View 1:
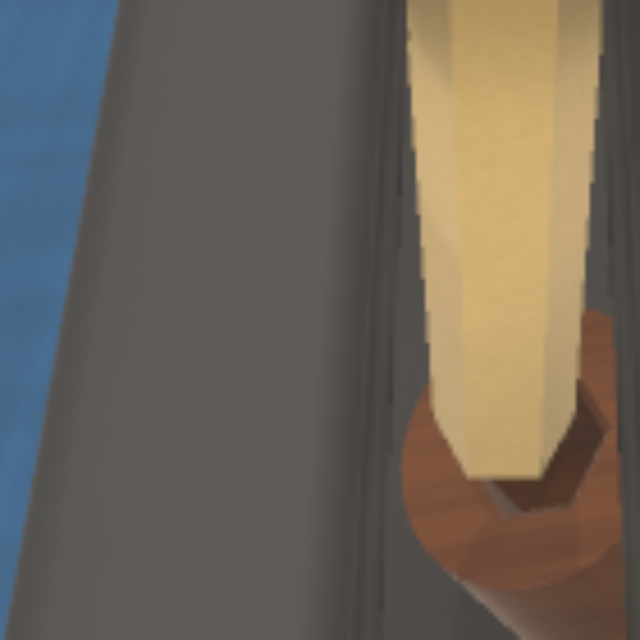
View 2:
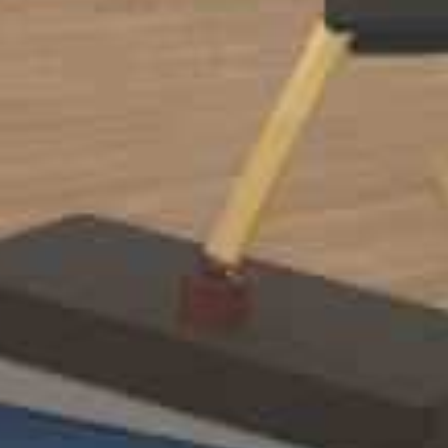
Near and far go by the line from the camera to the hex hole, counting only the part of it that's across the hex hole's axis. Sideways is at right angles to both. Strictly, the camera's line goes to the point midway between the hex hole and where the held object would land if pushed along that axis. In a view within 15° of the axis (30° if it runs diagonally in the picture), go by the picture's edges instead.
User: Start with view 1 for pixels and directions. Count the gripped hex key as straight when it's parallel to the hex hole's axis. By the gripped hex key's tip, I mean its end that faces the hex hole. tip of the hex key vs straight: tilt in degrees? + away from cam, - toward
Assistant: +23°
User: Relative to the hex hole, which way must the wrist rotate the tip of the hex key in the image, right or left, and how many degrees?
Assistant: Right, 12 degrees
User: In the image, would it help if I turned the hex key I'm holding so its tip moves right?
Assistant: Yes
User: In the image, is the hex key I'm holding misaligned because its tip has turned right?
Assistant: No
